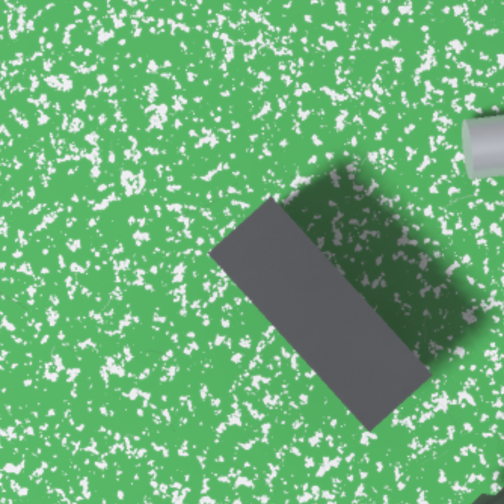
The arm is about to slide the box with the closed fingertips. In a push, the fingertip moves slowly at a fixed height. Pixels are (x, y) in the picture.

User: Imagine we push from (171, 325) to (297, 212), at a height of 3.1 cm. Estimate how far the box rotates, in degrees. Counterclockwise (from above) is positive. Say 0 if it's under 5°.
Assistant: -43
